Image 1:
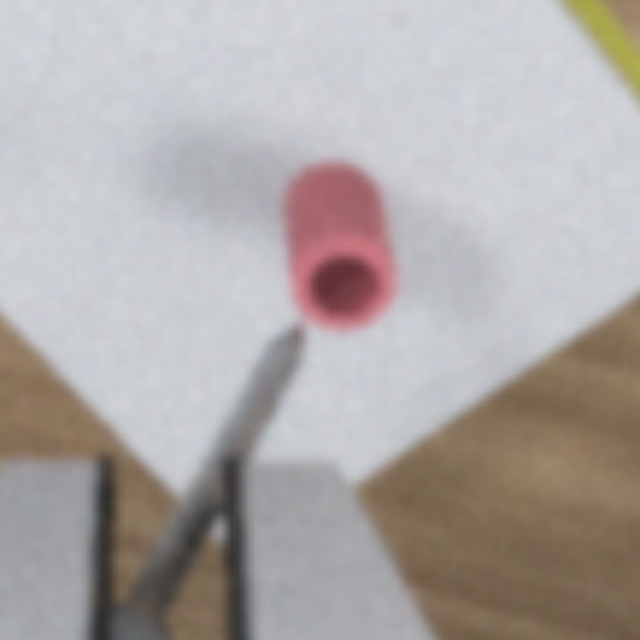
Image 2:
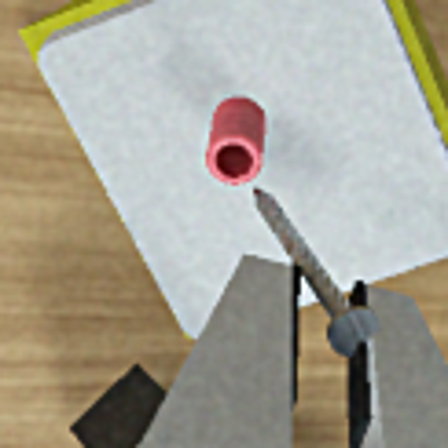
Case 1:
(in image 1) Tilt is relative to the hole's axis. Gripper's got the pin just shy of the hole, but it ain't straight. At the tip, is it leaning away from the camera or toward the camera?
Toward
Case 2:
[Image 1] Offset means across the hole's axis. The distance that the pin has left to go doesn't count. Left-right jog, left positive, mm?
-3.6 mm
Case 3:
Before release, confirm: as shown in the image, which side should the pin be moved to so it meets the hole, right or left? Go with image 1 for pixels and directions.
Right
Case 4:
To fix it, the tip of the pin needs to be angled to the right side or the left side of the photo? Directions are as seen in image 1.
It needs to be angled to the left side.
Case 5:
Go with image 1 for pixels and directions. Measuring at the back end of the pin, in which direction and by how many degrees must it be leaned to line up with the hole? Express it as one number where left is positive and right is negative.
-19.9°
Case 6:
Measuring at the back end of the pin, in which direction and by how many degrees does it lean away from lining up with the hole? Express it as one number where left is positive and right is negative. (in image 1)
+19.9°
